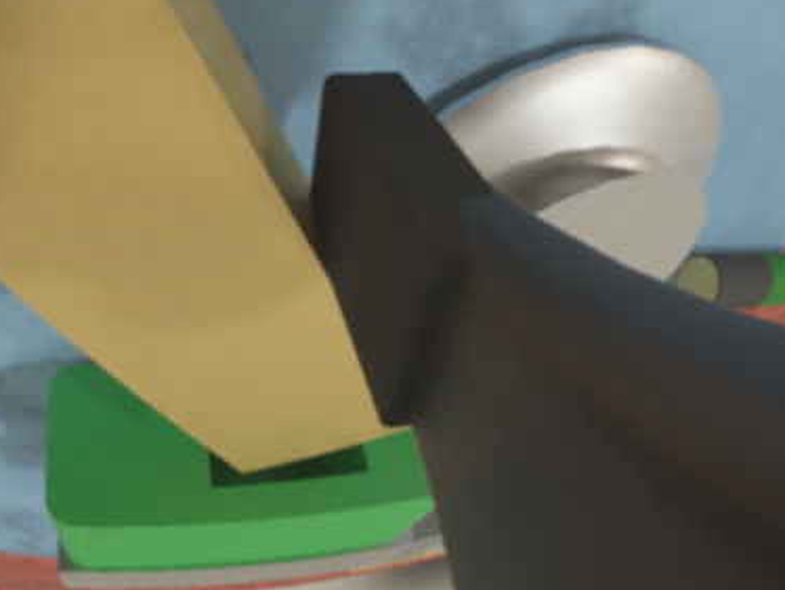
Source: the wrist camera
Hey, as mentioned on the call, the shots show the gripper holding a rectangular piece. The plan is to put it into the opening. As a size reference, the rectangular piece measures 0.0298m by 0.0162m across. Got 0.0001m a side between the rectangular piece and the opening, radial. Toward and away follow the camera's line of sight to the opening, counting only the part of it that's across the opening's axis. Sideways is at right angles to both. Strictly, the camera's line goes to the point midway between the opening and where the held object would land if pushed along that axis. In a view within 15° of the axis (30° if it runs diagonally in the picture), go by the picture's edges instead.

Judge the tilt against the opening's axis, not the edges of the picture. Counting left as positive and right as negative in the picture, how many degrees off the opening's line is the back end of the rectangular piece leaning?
23°
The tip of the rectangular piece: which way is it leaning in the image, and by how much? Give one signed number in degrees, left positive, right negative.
-23°
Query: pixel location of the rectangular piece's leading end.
(318, 410)
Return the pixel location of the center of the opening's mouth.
(286, 442)
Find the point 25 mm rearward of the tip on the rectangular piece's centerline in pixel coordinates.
(272, 355)
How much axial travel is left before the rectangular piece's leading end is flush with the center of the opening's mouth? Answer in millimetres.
17.1 mm
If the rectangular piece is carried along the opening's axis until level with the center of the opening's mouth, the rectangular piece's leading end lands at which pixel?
(301, 444)
